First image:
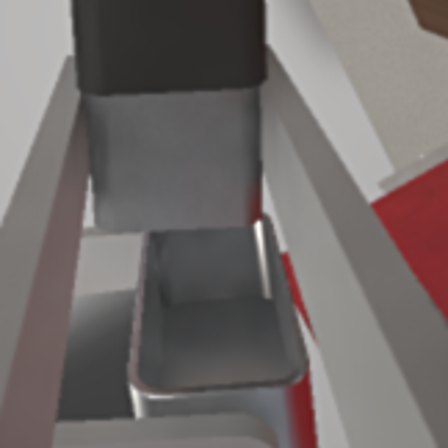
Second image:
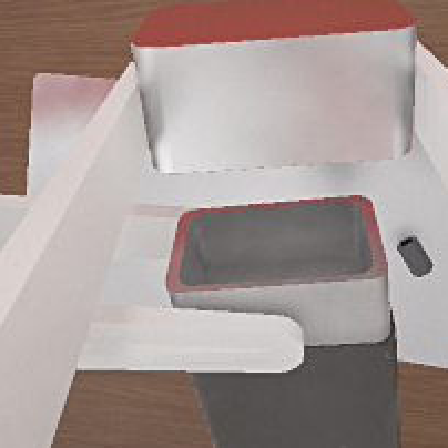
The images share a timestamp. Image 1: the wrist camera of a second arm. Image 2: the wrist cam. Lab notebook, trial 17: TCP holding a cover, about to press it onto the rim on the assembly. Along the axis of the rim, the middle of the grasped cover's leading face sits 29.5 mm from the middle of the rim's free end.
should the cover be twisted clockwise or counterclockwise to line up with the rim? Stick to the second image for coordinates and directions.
clockwise

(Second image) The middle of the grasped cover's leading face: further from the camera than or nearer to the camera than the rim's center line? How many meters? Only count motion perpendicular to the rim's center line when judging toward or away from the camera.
Further, 0.0063 m

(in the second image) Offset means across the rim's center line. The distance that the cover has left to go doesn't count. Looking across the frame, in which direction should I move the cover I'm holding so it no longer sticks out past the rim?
To the left.

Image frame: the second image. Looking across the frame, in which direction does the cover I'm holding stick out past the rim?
To the right.

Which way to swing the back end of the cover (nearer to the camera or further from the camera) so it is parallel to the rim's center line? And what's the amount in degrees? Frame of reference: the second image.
Nearer, 5 degrees

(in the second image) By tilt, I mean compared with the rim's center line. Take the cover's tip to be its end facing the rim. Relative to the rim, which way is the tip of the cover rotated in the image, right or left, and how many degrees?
Left, 4 degrees
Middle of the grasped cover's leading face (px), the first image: (210, 283)
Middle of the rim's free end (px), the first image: (173, 165)
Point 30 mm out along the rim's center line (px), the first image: (180, 300)
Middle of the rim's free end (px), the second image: (273, 240)
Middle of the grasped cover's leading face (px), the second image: (278, 130)
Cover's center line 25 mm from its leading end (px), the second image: (271, 34)
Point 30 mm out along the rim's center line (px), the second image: (256, 147)
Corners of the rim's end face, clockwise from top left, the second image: (180, 210), (370, 193), (391, 277), (161, 293)
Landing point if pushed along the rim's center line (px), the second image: (292, 219)
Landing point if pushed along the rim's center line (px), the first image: (205, 154)

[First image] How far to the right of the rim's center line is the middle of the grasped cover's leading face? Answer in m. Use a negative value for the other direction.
0.0067

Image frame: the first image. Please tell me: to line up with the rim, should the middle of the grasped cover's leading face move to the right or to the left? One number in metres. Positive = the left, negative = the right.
0.0067

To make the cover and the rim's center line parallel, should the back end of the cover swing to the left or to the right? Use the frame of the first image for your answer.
Left

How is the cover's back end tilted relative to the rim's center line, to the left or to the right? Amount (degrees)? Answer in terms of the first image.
Right, 5 degrees
